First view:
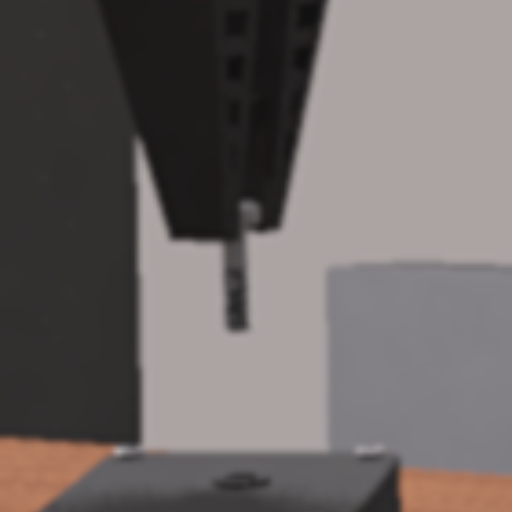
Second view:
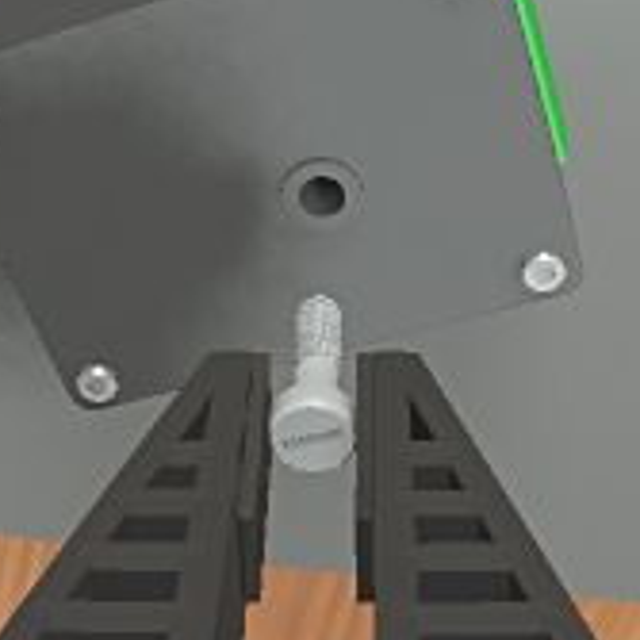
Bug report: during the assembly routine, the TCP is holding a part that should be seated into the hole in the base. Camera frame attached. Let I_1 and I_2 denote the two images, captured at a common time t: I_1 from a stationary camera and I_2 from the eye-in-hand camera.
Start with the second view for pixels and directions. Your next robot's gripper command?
It's lined up and straight, so slide it straight in.
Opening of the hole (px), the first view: (241, 476)
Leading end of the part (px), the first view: (237, 330)
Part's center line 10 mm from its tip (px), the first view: (235, 277)
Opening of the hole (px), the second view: (321, 197)
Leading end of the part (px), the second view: (319, 313)
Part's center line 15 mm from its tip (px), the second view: (315, 389)
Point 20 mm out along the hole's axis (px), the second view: (317, 276)
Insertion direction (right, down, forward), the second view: [0.00, -0.60, 0.80]
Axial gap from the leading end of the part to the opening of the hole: 28 mm
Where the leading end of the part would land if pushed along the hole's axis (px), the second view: (324, 196)
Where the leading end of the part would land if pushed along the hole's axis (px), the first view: (242, 476)
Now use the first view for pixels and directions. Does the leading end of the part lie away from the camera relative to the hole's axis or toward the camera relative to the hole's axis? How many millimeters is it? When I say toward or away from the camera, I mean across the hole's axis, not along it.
0 mm
